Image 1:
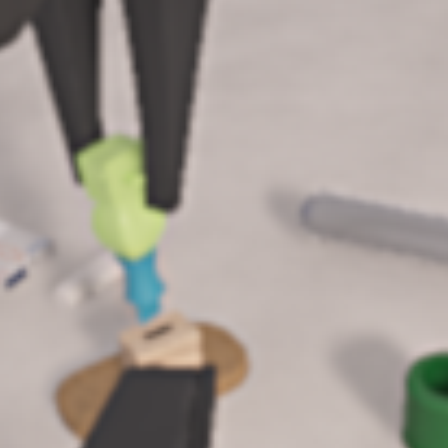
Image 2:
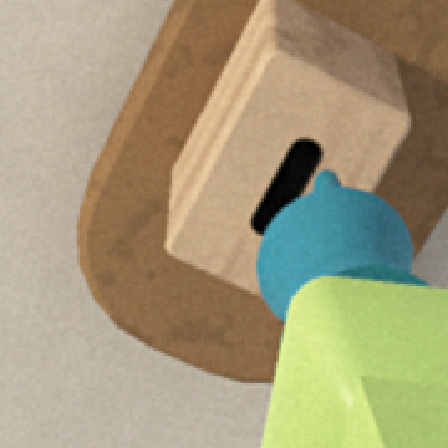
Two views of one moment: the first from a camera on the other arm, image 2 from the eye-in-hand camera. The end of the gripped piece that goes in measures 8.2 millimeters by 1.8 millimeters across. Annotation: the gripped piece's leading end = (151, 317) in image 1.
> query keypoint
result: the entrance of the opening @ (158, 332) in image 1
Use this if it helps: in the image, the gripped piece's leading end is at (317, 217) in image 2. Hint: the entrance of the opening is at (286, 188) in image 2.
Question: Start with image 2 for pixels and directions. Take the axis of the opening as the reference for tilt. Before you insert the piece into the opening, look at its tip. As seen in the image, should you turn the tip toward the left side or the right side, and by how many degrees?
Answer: The right side, 6 degrees
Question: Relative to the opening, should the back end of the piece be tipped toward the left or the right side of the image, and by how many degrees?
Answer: Toward the left side, 6 degrees
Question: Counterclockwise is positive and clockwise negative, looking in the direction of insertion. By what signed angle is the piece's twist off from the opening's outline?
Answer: +17°
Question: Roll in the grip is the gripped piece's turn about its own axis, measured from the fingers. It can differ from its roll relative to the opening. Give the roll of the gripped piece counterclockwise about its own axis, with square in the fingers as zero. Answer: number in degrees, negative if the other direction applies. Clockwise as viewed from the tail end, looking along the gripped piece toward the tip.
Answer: -9
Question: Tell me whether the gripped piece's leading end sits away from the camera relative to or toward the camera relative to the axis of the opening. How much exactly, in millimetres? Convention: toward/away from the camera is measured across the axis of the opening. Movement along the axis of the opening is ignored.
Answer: Away, 1.0 mm
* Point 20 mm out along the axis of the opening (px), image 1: (151, 273)
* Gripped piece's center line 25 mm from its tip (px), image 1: (132, 240)
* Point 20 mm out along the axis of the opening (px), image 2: (293, 303)
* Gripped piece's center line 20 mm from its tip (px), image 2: (361, 332)
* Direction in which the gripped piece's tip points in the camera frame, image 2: [-0.14, -0.53, 0.84]
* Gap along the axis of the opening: 3.8 mm
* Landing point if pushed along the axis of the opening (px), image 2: (315, 198)
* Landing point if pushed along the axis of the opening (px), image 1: (153, 328)
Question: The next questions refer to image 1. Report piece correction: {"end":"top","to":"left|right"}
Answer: {"end":"top","to":"right"}
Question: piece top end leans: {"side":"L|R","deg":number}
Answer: {"side":"L","deg":5}
